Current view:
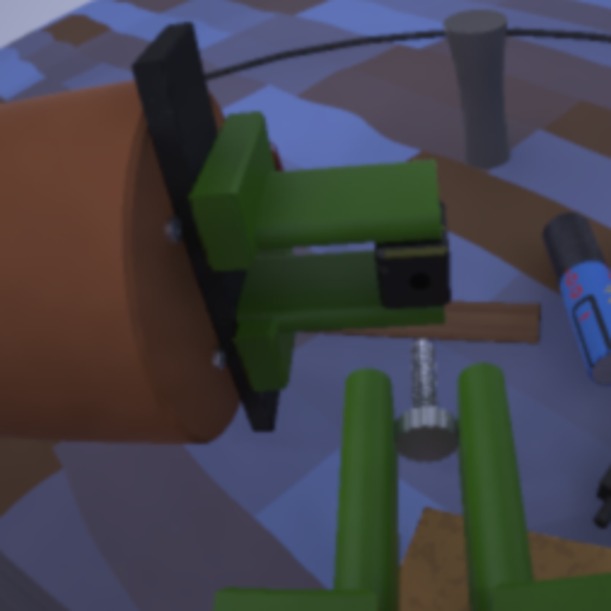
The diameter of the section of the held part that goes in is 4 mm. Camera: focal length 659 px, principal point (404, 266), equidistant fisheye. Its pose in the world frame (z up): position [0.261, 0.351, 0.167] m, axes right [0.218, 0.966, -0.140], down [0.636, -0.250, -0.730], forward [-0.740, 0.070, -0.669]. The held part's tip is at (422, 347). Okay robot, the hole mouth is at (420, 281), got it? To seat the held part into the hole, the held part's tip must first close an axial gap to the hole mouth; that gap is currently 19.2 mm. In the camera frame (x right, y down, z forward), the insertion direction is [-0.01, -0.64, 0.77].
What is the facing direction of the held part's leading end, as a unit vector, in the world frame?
[-0.98, 0.20, -0.06]
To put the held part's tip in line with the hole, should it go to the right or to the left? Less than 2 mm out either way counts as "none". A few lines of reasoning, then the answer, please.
Leading end at (422, 347), hole at (420, 281)
Gap along the axis ≈ 19.2 mm
Pushed straight in, it lands at (419, 273)
Its miss has a component of 0.3 px to the left
Scale that way ≈ 5.28 px/mm
Offset = 0.3 / 5.28 = 0.1 mm
So: none
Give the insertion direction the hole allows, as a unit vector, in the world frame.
[-0.98, 0.21, -0.05]
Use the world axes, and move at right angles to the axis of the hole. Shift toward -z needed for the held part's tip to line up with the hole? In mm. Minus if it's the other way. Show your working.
Move to the right ≈ 0.1 mm, along [0.21, 0.97, -0.10]
Move away from the viewer ≈ 2.1 mm, along [0.03, -0.10, -0.99]
z: 0.1 × -0.1 + 2.1 × -0.99 = -2.1 mm
So: +2.1
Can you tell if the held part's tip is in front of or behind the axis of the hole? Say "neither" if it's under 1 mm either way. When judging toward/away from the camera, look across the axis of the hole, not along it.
In front
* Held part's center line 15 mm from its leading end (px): (425, 418)
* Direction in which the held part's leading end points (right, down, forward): [-0.01, -0.63, 0.78]
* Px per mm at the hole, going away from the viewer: 4.0
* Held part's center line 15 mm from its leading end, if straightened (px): (425, 418)
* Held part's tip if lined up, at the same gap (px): (423, 355)
